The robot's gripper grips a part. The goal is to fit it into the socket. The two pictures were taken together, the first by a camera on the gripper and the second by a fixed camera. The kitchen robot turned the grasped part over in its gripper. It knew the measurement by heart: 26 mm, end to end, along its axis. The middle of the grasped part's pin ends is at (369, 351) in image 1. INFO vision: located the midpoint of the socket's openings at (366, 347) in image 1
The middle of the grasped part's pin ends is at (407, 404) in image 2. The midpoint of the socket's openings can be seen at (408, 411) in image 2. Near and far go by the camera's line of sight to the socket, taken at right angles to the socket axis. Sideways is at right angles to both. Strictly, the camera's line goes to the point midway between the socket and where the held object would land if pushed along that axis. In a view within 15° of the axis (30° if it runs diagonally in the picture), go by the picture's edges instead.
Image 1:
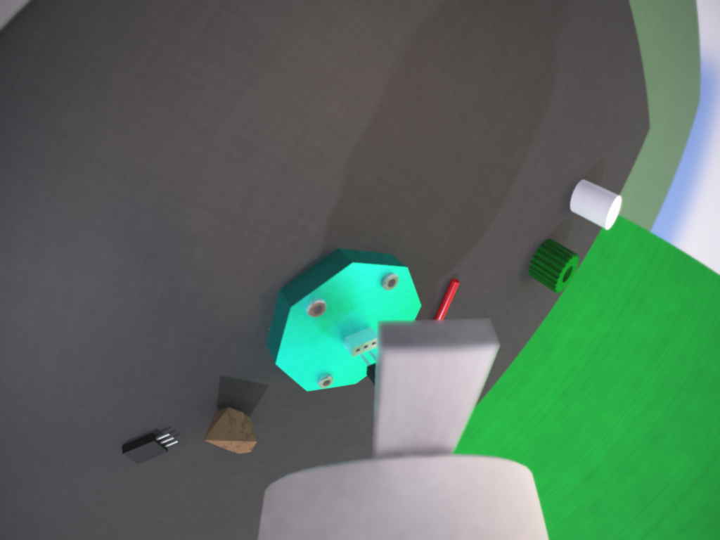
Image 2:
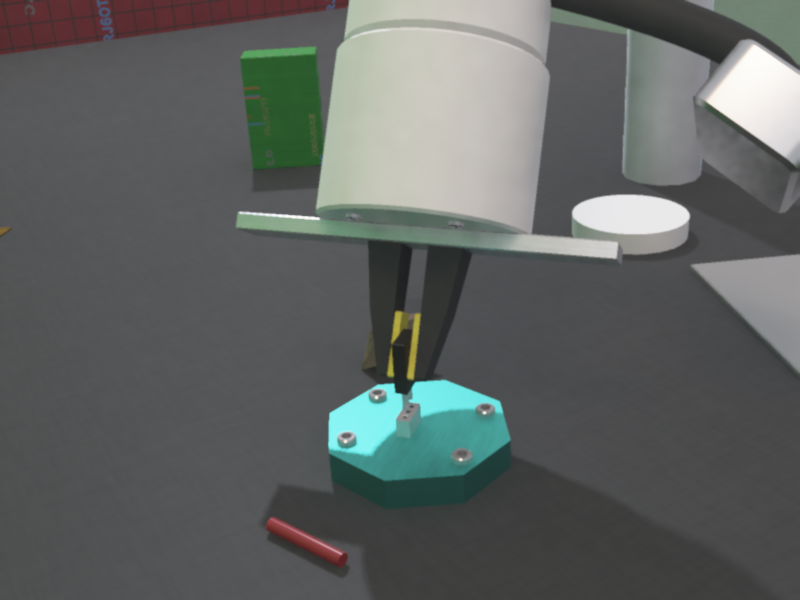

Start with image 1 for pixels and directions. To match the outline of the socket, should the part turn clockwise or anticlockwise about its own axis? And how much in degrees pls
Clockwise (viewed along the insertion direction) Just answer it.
0°
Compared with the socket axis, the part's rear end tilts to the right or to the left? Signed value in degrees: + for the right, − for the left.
0
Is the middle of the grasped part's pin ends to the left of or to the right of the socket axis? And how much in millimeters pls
0.0 mm
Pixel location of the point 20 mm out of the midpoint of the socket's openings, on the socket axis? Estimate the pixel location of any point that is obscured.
(395, 382)
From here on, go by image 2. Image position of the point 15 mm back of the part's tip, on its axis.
(405, 365)
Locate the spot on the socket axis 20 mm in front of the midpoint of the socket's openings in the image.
(405, 359)
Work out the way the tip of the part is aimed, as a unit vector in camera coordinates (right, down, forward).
[0.05, 0.91, 0.42]
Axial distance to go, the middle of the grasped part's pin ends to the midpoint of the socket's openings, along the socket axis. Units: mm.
2.7 mm
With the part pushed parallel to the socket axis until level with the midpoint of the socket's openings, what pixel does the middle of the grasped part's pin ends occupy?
(408, 411)
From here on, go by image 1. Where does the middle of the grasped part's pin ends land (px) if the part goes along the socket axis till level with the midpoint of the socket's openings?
(366, 347)
